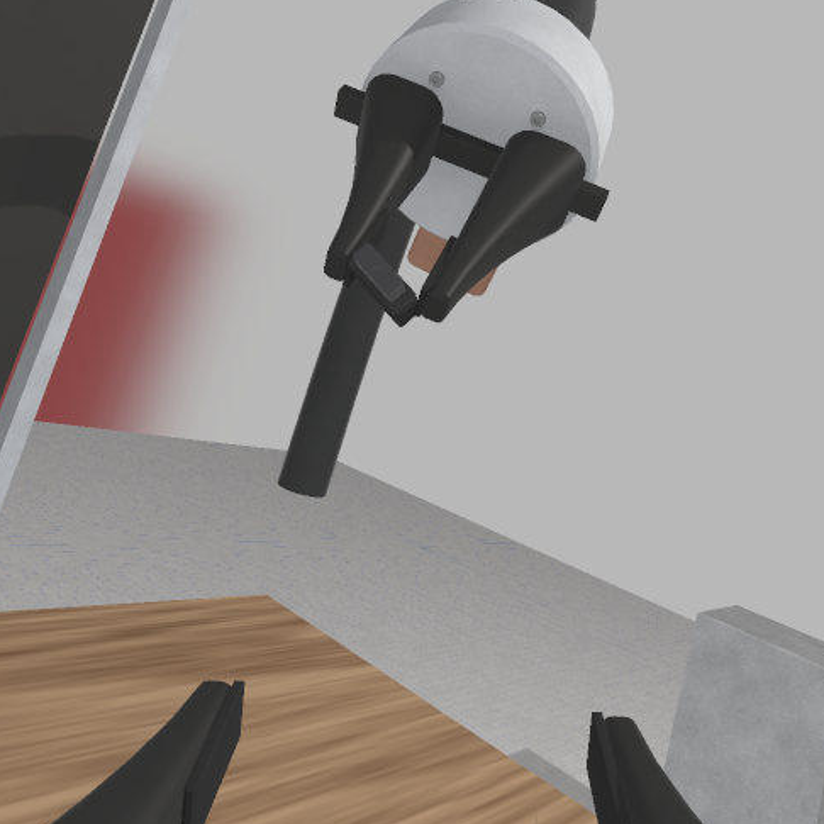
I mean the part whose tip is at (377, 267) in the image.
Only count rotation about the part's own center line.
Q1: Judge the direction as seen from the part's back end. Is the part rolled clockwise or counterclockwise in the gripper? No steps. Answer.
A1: counterclockwise

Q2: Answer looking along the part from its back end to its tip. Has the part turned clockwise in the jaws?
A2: no

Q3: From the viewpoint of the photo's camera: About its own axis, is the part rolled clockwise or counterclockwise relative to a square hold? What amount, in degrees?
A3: 24.5 deg clockwise
